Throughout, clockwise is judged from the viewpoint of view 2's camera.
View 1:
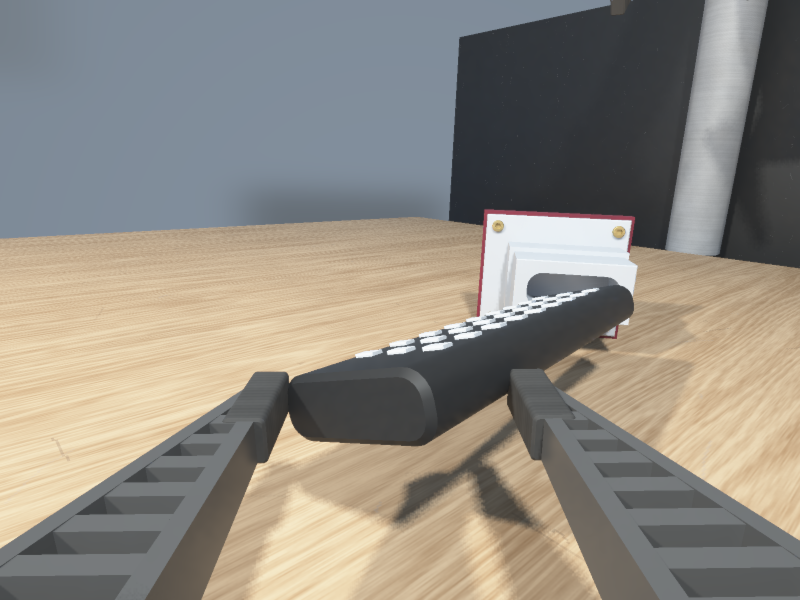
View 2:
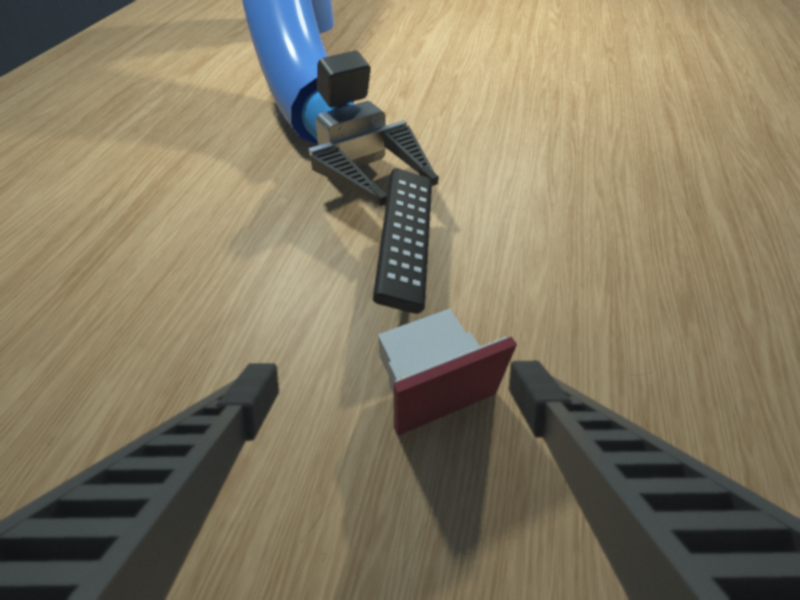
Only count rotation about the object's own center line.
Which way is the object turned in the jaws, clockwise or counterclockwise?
Clockwise
